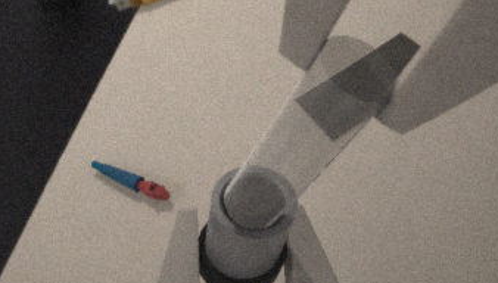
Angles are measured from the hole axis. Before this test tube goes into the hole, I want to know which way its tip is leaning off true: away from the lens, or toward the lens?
Away from the lens

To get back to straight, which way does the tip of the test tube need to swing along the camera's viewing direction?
Toward the camera

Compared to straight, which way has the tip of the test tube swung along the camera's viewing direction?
Away from the camera

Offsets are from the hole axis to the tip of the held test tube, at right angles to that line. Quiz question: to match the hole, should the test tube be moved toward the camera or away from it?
Away from it

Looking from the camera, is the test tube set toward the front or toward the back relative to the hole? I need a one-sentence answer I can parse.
It is set toward the front.

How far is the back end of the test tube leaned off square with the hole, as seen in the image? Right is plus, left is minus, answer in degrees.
14°

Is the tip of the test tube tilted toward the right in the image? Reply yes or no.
no

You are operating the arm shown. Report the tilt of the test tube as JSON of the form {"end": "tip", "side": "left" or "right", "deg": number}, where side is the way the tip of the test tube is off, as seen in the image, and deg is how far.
{"end": "tip", "side": "left", "deg": 14}
